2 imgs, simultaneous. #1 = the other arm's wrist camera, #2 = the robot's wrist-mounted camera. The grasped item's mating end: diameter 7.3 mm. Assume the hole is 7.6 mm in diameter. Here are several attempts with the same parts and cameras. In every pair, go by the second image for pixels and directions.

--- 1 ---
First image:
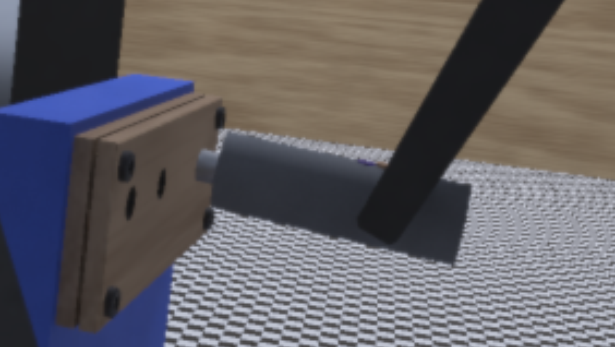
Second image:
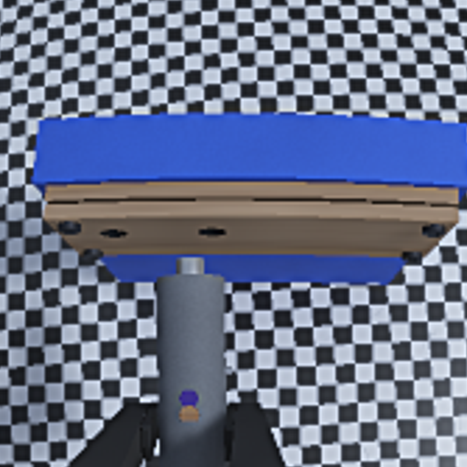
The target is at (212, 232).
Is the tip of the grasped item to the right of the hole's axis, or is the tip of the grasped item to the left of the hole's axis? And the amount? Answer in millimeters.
5.7 mm left
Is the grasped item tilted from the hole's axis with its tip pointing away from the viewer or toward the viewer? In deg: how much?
4.4° toward
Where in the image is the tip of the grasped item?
(190, 259)
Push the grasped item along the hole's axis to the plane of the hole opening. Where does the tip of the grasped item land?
(191, 225)
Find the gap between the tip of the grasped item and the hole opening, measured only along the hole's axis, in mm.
9.2

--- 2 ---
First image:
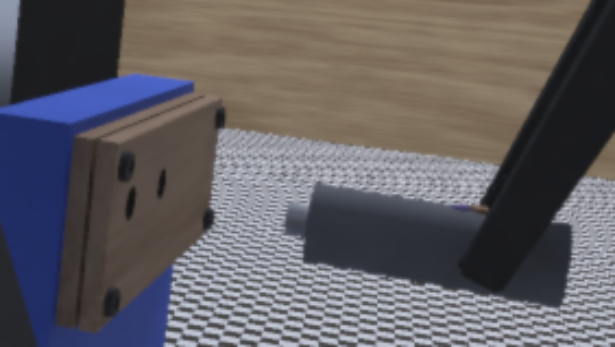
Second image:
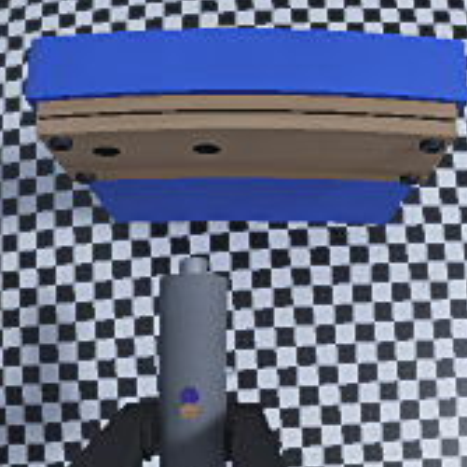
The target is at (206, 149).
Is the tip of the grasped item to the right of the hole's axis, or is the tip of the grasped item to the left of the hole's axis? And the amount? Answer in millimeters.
2.6 mm left
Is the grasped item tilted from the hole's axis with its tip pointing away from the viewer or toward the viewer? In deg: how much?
0.5° toward
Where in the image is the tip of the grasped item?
(193, 259)
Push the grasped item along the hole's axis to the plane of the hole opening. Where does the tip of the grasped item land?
(196, 152)
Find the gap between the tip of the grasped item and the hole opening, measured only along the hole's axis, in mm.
29.8

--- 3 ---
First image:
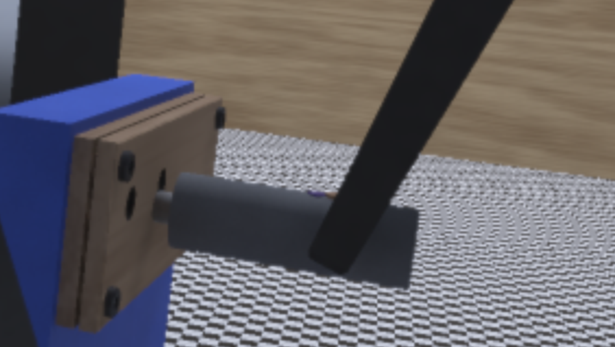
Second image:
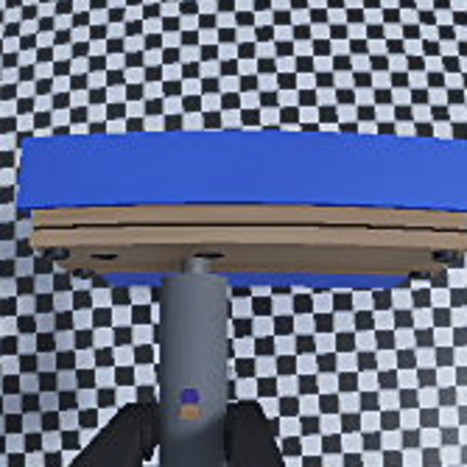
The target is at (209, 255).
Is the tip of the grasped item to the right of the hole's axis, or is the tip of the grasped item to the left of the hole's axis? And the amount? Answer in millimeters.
3.6 mm left
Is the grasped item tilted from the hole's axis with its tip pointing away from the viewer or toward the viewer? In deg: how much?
0.0°
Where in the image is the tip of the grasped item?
(194, 259)
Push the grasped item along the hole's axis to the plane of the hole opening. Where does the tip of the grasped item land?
(194, 259)
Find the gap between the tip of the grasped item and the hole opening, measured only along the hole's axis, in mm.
0.1

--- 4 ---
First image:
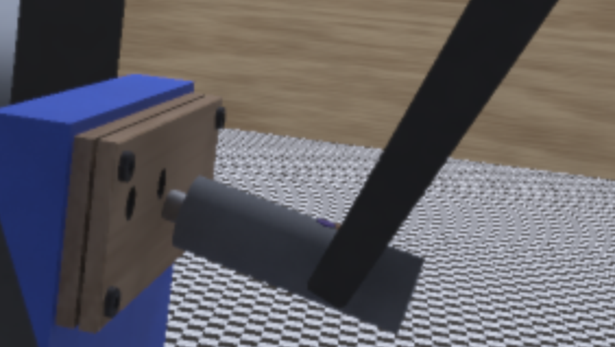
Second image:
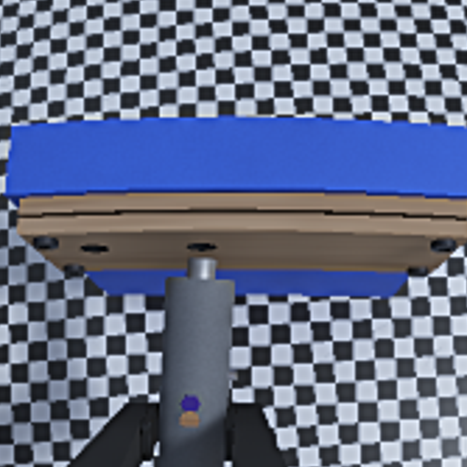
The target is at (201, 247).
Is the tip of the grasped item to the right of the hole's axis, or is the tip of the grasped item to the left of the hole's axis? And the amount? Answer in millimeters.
0.2 mm right
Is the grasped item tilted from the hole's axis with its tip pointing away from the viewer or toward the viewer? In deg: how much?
10.9° toward
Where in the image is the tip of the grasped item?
(201, 258)
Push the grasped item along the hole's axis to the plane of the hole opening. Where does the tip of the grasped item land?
(202, 251)
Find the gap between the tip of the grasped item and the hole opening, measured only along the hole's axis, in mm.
1.9

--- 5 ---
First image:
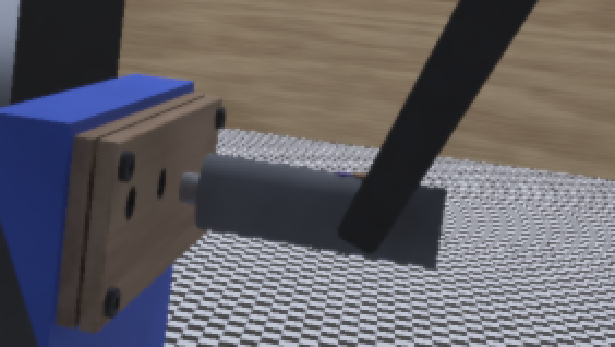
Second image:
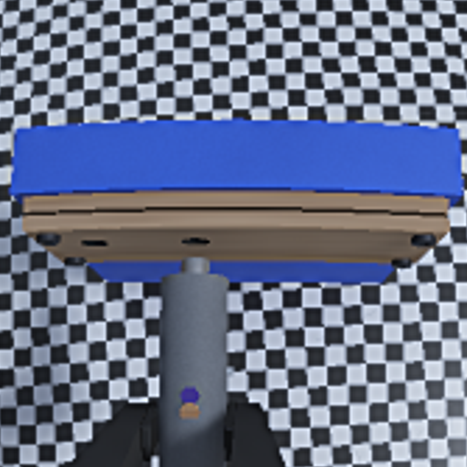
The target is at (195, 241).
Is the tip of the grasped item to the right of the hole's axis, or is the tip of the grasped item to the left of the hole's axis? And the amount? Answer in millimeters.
0.0 mm
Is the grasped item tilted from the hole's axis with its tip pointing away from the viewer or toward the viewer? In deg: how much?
0.0°
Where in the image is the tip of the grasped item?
(195, 260)
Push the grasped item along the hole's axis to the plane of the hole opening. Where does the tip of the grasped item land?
(195, 241)
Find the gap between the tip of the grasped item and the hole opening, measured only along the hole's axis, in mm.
5.0

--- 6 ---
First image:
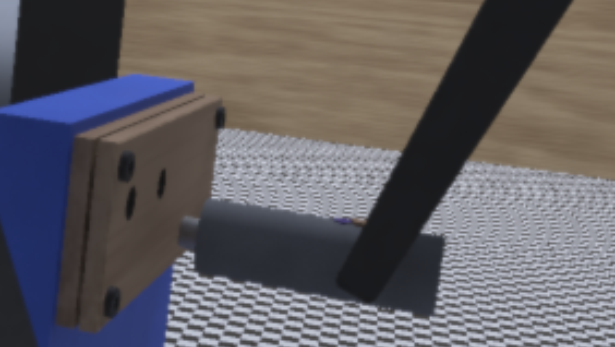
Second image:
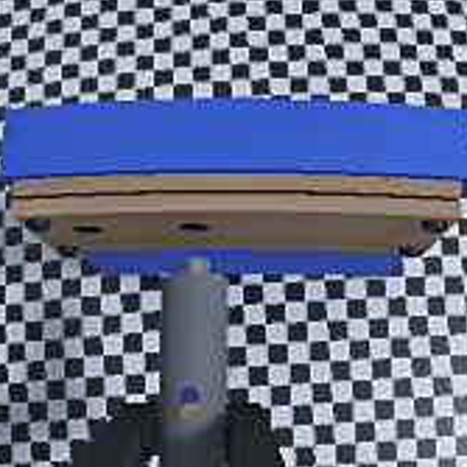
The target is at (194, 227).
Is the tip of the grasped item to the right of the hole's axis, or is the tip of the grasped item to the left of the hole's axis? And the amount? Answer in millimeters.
0.5 mm right
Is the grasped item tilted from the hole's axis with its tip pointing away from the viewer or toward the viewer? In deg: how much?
0.0°
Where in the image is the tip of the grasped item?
(195, 260)
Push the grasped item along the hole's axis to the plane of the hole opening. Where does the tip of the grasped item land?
(195, 237)
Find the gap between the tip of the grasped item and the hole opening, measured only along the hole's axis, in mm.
6.1
